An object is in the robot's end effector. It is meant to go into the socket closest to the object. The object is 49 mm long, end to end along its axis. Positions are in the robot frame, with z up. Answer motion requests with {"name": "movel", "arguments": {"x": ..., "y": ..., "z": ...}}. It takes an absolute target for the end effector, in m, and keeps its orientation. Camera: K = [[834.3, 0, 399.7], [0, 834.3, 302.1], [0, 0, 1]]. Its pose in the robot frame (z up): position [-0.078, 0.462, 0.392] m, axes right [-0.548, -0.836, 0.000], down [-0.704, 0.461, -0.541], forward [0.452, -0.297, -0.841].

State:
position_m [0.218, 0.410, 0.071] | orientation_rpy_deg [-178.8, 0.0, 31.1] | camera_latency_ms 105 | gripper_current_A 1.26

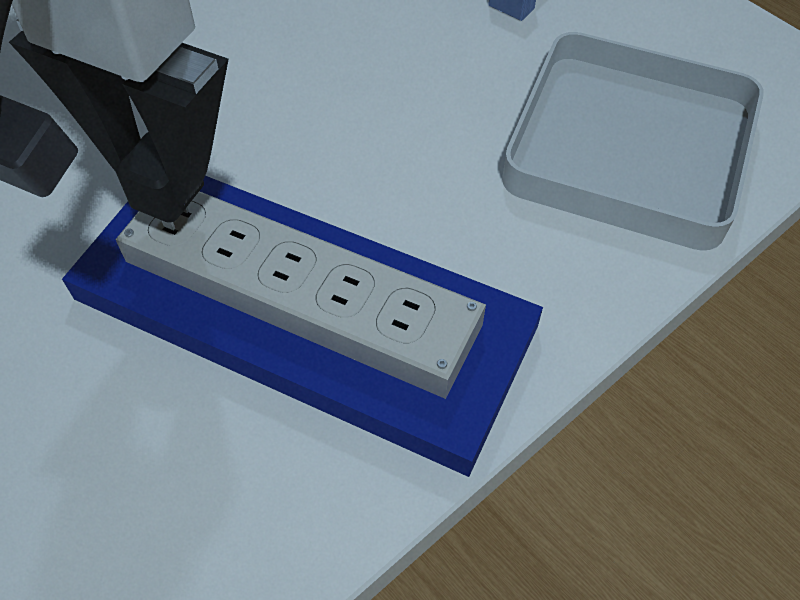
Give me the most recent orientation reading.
[-178.8, 0.0, 31.1]

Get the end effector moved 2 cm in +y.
{"name": "movel", "arguments": {"x": 0.218, "y": 0.430, "z": 0.071}}

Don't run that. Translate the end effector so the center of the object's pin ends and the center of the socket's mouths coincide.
{"name": "movel", "arguments": {"x": 0.218, "y": 0.410, "z": 0.069}}
